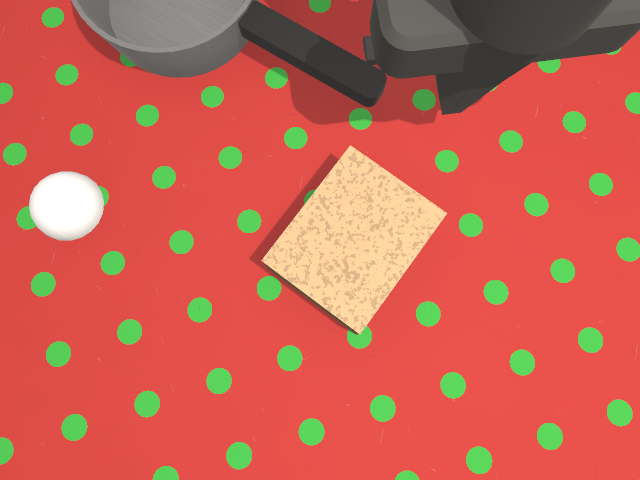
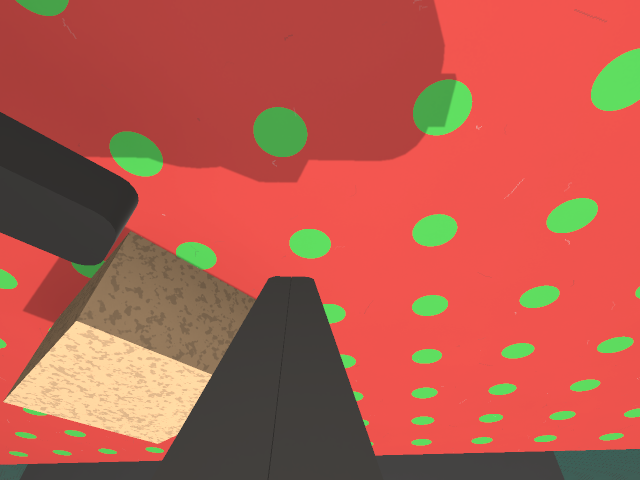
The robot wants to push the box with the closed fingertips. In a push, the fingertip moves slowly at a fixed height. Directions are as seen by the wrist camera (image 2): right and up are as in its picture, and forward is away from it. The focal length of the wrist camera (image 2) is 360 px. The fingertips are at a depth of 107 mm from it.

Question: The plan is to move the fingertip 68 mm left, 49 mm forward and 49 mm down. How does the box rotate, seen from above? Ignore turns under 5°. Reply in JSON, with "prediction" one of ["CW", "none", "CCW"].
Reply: {"prediction": "none"}
